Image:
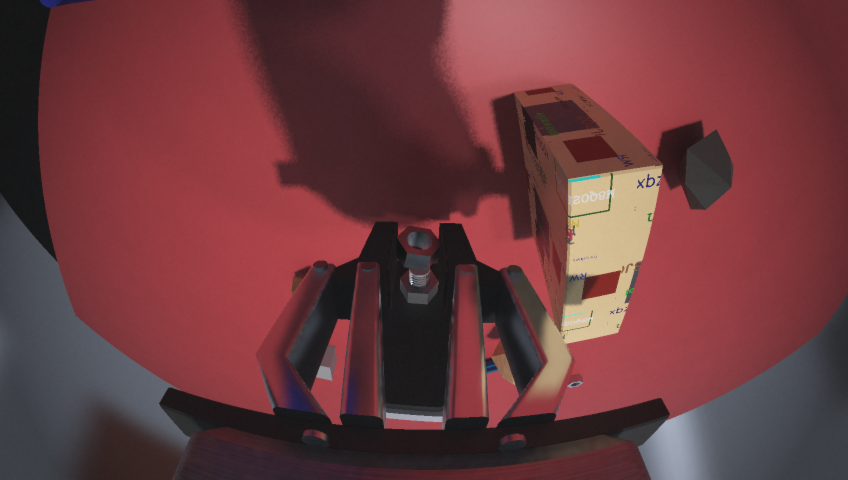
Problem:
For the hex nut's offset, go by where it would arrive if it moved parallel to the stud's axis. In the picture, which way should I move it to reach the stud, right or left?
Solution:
right
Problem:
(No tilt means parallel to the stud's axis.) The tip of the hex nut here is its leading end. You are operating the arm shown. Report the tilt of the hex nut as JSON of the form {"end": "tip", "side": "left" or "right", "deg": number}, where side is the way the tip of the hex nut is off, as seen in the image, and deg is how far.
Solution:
{"end": "tip", "side": "left", "deg": 10.1}
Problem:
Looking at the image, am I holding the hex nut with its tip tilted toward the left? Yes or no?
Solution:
Yes
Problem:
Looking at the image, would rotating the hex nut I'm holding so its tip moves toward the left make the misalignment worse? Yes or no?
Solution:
Yes
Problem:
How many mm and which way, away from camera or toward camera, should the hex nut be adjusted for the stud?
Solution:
4.3 mm away from the camera.
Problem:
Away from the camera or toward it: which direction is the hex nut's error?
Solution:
Toward the camera.
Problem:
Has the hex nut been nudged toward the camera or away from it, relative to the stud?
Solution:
Toward it
